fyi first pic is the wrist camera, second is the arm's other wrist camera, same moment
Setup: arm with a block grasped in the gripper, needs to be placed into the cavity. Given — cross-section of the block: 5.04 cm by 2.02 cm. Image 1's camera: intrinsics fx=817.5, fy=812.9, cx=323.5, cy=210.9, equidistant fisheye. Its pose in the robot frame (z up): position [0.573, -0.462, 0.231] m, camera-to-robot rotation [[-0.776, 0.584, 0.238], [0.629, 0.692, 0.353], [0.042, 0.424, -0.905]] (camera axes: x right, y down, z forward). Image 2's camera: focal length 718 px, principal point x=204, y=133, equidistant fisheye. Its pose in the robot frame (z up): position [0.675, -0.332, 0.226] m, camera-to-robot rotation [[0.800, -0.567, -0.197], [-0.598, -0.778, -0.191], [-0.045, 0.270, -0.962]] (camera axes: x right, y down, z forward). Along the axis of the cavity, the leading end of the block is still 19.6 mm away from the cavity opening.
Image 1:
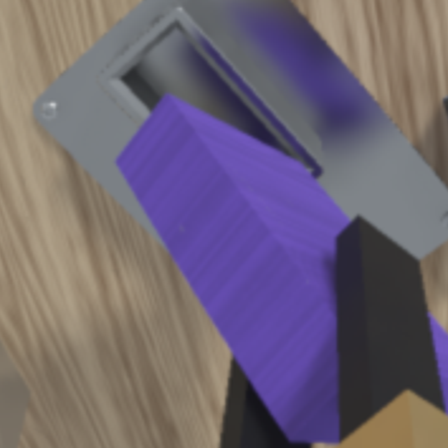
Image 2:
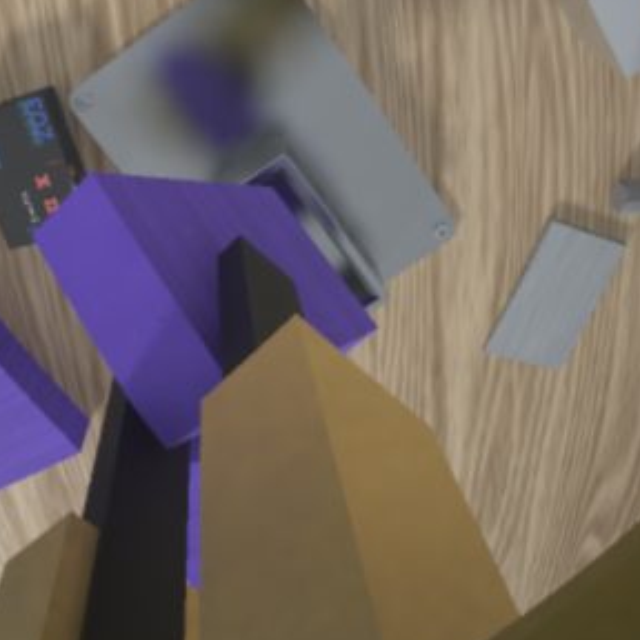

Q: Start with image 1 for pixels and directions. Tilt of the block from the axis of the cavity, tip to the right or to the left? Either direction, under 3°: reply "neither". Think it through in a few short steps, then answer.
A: Tip at x=214, y=162
50 mm back along its center line: x=318, y=301
If it were straight, that would be at x=193, y=258
The difference has a component of 137.0 px to the right
At about 5.01 px/mm, that's 137.0 / 5.01 = 27.3 mm
Its rear end leans asin(27.3 / 50) = 33° that way, so its tip points to the left
Answer: left
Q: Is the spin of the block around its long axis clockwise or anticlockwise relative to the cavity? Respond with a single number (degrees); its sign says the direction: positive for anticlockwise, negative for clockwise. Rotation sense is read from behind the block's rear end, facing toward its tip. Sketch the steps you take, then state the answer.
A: Across its tip, its midline runs from x=190, y=192 to x=239, y=131
Matched to the cavity, that would run from x=185, y=190 to x=243, y=133
So it's rolled about 9° anticlockwise
Answer: 9
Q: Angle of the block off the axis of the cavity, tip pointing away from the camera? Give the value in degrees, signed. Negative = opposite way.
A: -12
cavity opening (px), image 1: x=211, y=125
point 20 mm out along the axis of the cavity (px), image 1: x=204, y=152
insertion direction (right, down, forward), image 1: [-0.04, -0.42, 0.90]
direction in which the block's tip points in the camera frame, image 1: [-0.52, -0.62, 0.59]
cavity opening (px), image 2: x=300, y=257
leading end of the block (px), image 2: x=298, y=277
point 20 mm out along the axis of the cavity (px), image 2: x=305, y=287
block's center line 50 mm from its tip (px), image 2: x=209, y=295
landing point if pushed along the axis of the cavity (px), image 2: x=293, y=248
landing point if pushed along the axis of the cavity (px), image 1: x=220, y=135
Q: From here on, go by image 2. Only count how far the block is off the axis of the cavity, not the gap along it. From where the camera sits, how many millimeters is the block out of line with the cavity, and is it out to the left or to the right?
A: 1.6 mm, to the left
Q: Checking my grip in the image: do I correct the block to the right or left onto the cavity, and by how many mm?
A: Right, 1.6 mm
